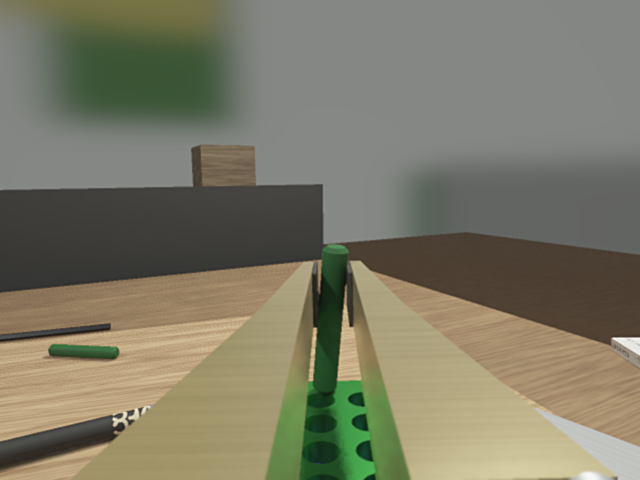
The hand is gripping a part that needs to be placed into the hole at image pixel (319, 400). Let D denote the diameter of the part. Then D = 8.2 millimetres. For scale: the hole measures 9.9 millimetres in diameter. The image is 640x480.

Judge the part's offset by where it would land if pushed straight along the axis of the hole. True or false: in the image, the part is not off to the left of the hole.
True
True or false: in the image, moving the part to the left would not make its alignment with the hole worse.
True
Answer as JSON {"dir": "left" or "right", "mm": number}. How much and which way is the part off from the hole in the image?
{"dir": "right", "mm": 1.6}
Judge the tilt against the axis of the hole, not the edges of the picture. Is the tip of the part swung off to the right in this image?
No.
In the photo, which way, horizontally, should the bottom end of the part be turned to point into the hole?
Right
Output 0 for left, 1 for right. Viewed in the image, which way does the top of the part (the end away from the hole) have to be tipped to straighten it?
0
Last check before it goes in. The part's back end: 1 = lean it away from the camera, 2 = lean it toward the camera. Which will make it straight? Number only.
1
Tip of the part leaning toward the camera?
No
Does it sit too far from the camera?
Yes.
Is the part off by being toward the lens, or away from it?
Away from the lens, 6.8 mm.
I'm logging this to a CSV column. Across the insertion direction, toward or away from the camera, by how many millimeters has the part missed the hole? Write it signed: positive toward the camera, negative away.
-6.8
